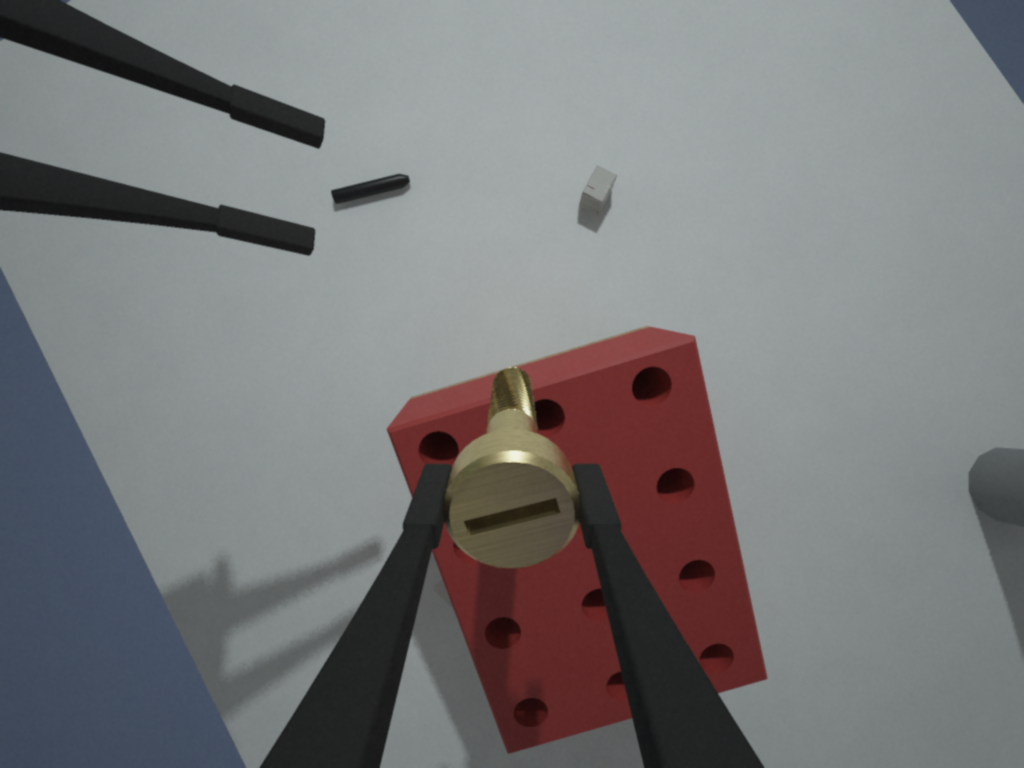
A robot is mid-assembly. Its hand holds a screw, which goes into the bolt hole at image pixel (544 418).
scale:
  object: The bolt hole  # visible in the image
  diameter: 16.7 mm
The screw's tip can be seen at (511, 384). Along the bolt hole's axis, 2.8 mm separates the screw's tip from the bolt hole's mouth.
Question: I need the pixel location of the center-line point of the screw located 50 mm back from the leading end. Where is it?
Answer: (511, 440)
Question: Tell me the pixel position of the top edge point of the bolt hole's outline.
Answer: (545, 399)
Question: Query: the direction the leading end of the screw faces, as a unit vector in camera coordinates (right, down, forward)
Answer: [0.00, -0.33, 0.95]
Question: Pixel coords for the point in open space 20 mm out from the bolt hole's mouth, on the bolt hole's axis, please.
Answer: (551, 433)
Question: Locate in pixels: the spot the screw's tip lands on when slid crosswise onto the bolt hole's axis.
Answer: (545, 420)
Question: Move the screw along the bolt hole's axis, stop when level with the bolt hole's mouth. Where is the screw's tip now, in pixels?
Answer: (511, 383)
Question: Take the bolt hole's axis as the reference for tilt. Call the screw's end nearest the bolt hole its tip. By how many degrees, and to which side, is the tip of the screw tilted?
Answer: 3° to the right
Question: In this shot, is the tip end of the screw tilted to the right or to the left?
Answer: It's tilted to the right.
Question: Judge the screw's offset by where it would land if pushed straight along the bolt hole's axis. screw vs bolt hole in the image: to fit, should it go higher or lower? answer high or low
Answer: low
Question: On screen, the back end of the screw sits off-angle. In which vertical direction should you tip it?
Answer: Up
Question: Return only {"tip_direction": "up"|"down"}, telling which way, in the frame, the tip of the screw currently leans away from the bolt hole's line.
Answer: {"tip_direction": "up"}
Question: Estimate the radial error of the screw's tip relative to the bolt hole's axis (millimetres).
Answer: 20.3 mm
